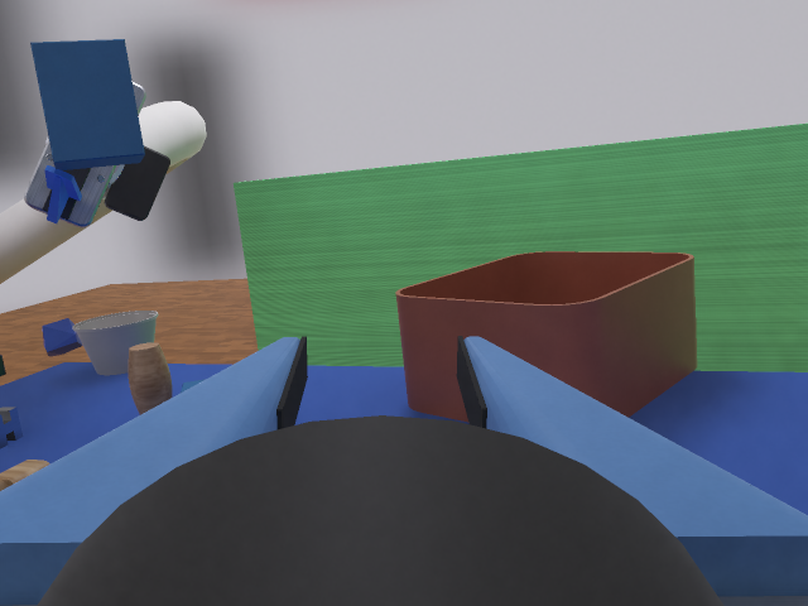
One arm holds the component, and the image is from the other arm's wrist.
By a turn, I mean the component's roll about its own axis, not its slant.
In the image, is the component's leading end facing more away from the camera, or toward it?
toward
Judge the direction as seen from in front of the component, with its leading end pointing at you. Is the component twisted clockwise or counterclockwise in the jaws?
counterclockwise
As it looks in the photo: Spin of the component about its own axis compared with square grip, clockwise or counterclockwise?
counterclockwise
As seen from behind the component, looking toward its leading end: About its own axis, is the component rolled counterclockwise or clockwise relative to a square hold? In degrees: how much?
clockwise, 32°
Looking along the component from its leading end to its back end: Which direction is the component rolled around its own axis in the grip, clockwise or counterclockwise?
counterclockwise
